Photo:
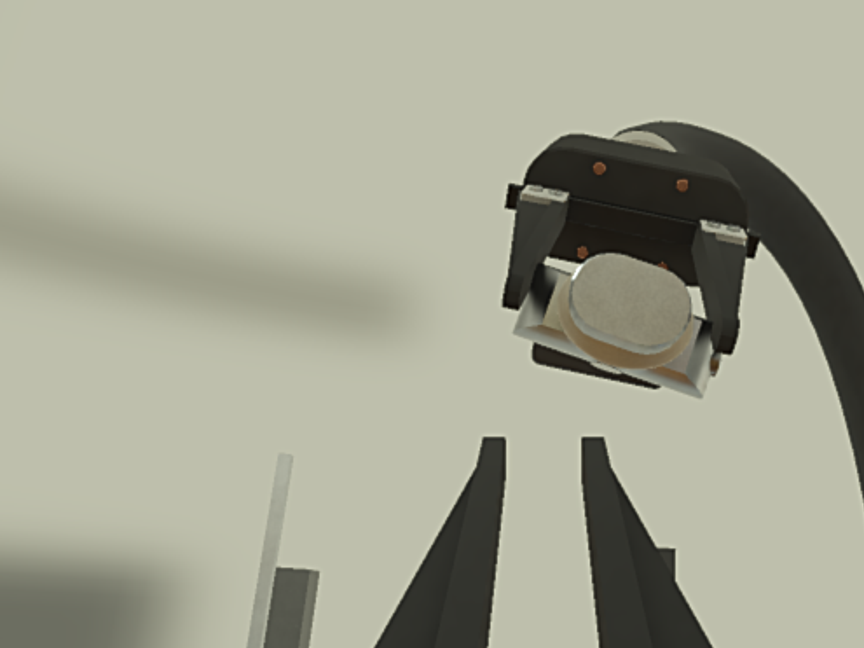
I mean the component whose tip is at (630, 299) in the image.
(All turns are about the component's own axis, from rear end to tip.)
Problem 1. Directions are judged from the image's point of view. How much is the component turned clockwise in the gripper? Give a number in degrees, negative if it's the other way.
7.2

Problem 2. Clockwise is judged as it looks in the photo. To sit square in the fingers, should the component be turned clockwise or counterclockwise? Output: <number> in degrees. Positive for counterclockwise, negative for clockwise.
7.2

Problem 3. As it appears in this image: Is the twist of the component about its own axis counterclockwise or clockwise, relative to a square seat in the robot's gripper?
Clockwise

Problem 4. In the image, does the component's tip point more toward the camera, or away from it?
Toward
